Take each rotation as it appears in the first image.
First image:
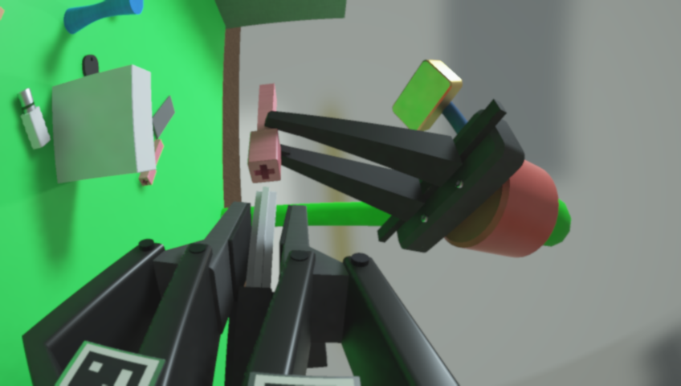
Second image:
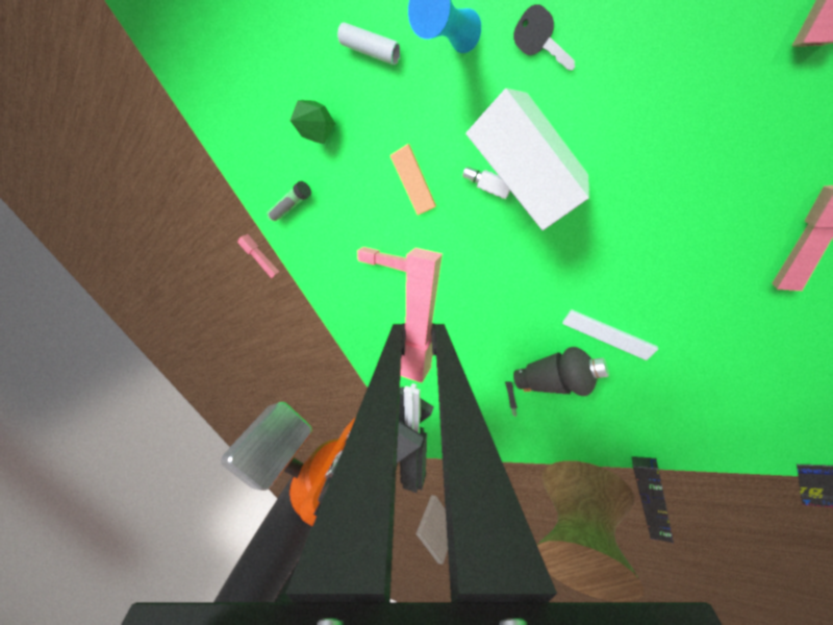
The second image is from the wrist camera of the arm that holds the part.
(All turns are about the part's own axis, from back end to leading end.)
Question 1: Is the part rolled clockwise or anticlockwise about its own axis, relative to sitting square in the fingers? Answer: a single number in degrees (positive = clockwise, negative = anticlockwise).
-24
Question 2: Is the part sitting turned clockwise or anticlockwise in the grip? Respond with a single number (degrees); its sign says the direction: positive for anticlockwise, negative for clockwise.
24
